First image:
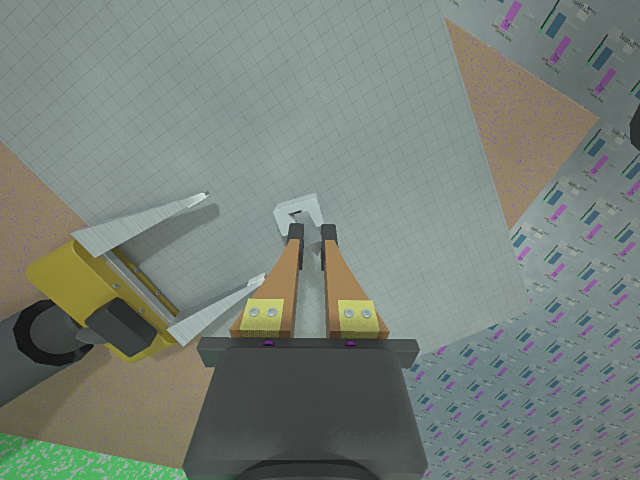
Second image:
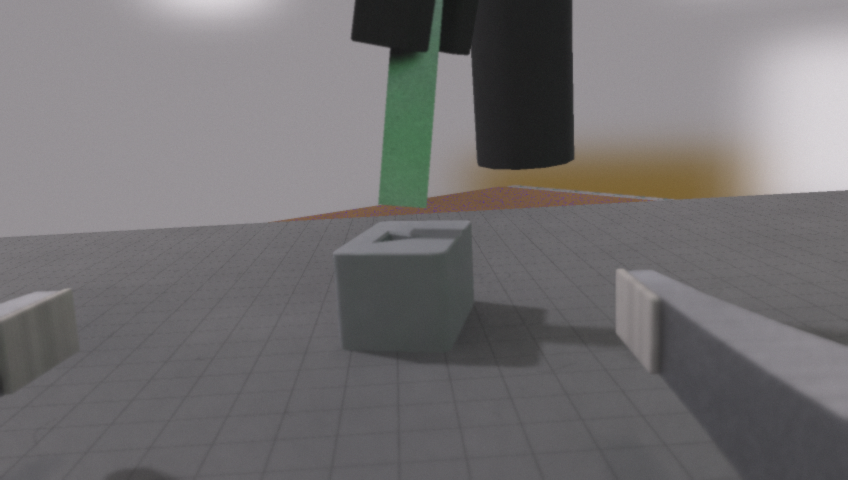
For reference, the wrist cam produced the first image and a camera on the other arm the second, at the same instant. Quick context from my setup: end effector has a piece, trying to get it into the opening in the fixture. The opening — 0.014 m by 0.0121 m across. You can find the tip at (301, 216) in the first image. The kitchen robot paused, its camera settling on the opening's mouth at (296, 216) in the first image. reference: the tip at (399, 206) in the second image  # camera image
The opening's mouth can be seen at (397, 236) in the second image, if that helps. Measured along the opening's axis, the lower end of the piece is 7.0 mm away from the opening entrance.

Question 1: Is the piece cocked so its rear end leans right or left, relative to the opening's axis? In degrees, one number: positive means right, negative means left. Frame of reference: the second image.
8
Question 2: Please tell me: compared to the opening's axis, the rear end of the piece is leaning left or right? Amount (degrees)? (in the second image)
Right, 8 degrees
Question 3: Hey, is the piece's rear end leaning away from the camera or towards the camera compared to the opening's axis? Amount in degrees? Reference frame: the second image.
Away, 9 degrees
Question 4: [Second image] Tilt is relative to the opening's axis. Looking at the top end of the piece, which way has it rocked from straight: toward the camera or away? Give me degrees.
Away from the camera, 9°
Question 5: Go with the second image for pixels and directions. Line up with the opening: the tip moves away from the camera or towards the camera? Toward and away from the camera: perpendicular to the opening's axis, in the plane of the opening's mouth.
Towards
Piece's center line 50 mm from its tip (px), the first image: (311, 238)
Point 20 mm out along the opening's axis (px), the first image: (294, 223)
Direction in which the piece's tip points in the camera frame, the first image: [-0.22, -0.41, 0.88]
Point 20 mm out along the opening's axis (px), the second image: (393, 159)
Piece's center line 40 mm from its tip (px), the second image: (411, 54)
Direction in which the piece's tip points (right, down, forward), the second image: [-0.08, 1.00, 0.04]
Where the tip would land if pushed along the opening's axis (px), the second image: (401, 232)
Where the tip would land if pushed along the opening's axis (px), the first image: (302, 214)
